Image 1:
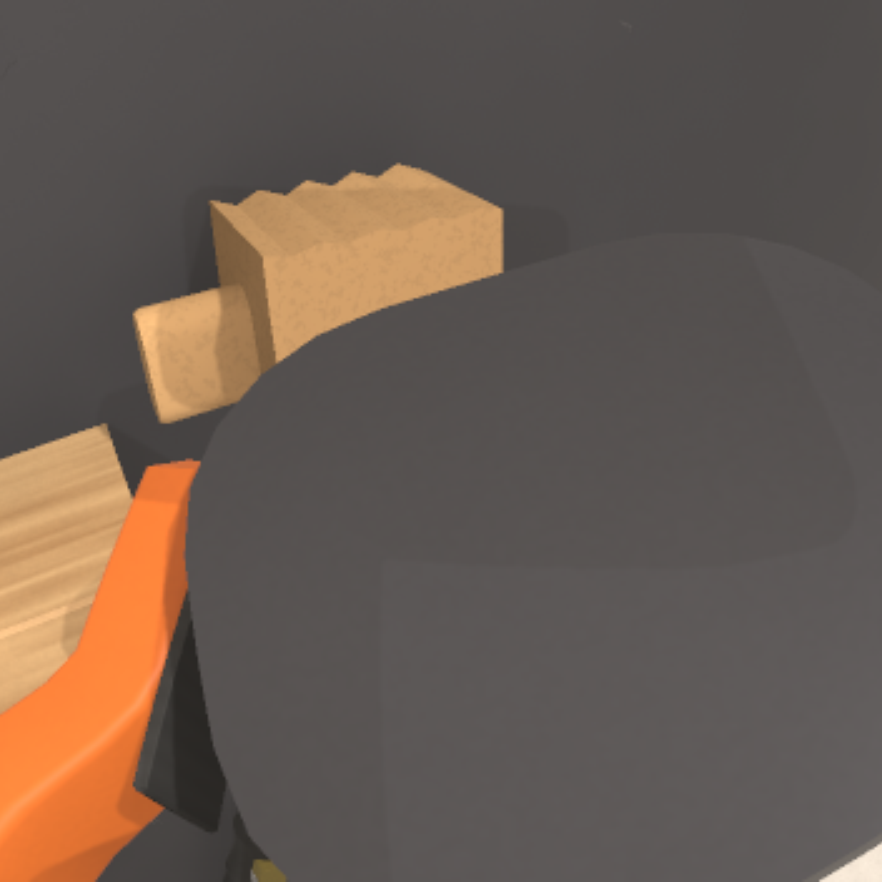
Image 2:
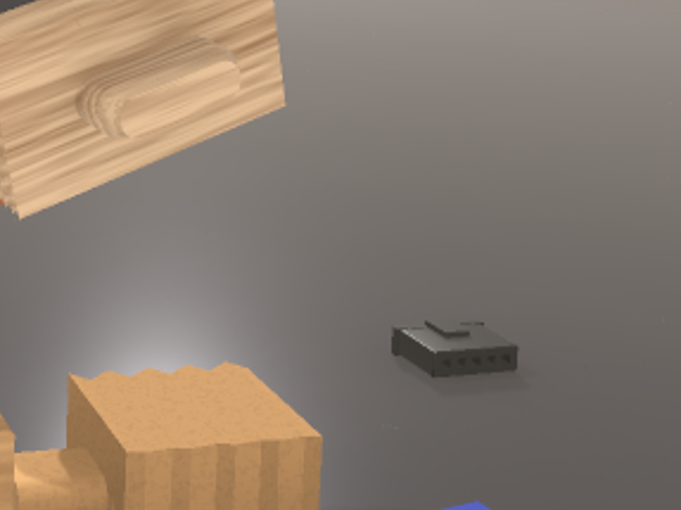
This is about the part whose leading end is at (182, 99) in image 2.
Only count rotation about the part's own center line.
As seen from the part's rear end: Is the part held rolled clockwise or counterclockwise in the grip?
counterclockwise

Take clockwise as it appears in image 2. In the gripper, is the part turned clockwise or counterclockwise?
clockwise

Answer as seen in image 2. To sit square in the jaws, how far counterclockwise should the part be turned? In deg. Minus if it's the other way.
+25

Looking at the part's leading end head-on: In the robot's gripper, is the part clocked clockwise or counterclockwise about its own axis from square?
clockwise
